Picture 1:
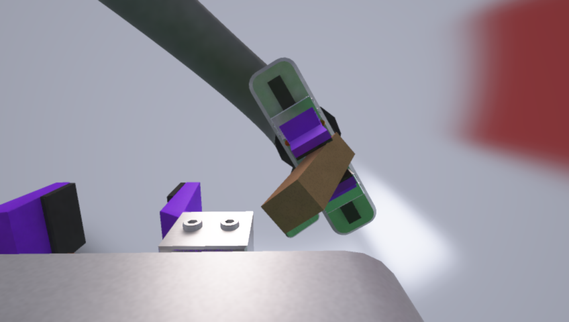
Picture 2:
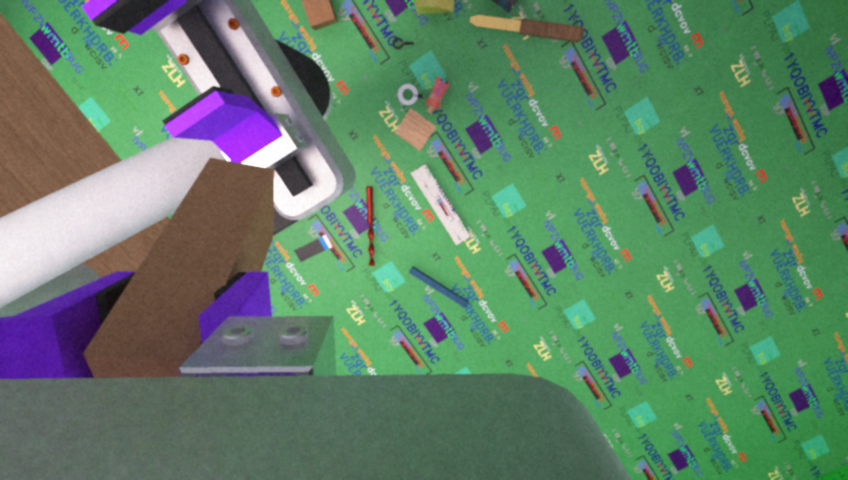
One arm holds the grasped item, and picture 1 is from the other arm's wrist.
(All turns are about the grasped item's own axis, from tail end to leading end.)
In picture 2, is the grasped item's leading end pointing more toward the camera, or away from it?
away
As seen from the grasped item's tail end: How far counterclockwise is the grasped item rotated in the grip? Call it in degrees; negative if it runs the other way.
-12
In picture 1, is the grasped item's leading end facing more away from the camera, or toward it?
toward
